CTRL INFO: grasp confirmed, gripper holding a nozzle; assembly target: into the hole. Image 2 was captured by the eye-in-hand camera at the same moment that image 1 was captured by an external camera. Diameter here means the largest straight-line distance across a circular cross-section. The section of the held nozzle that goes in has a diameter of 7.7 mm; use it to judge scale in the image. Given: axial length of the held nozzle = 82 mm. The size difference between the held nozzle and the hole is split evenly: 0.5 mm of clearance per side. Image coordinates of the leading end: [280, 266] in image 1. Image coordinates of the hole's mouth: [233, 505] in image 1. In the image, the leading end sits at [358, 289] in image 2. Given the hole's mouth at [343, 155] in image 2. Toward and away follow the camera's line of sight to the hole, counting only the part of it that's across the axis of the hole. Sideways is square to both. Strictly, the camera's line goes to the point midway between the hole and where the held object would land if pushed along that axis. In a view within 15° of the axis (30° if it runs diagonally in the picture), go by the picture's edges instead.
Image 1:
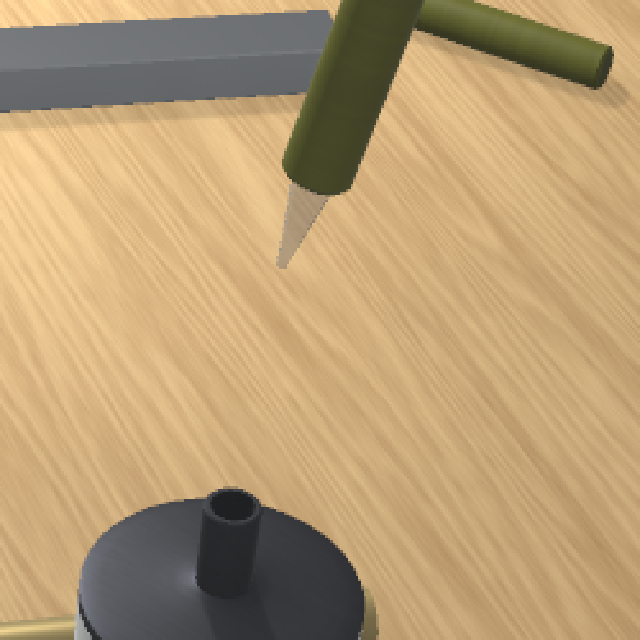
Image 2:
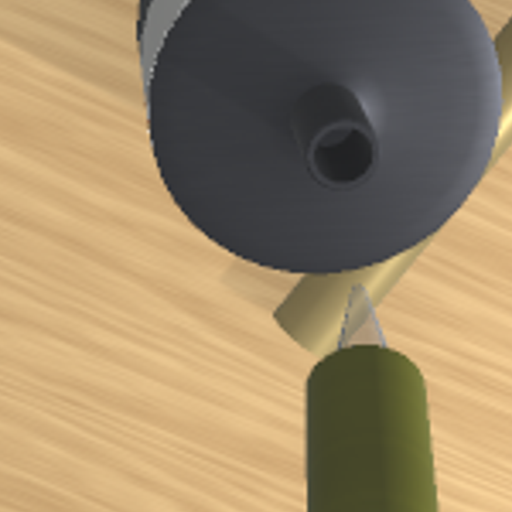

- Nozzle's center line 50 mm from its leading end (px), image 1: [378, 12]
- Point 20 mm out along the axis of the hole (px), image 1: [243, 424]
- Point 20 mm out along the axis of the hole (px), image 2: [363, 200]
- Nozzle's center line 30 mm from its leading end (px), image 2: [369, 458]
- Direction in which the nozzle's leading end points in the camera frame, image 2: [0.14, -0.57, 0.81]
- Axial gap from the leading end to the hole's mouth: 61.9 mm
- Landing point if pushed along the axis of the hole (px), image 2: [297, 130]
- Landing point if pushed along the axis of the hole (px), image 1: [246, 532]
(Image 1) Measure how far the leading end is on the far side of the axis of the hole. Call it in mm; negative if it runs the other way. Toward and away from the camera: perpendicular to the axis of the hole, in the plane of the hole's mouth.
-7.3
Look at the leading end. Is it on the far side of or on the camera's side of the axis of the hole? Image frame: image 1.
Camera's side
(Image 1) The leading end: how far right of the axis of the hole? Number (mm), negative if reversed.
3.1
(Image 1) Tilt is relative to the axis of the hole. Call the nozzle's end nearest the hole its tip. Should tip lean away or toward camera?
away
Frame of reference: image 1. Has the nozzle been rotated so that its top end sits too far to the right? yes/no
yes
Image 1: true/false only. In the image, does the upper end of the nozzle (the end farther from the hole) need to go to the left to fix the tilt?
true
